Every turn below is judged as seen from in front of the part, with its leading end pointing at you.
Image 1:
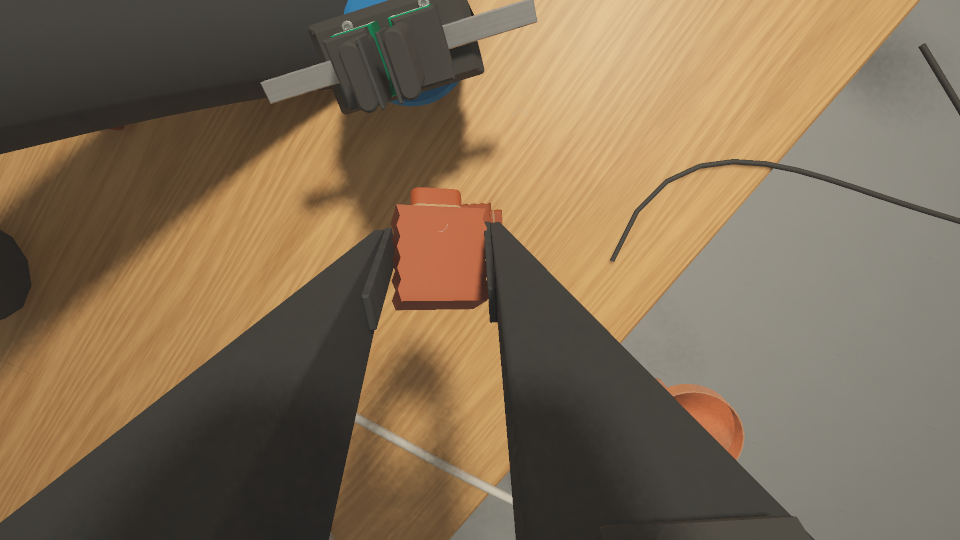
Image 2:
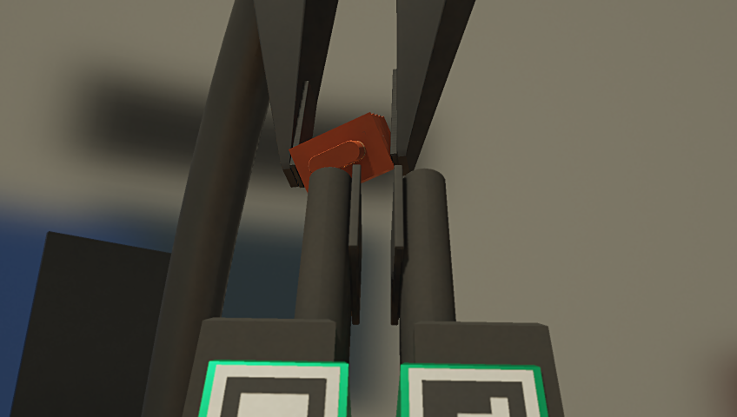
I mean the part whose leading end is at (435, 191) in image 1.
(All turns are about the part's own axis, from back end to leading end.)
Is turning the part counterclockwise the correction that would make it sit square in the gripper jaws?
No
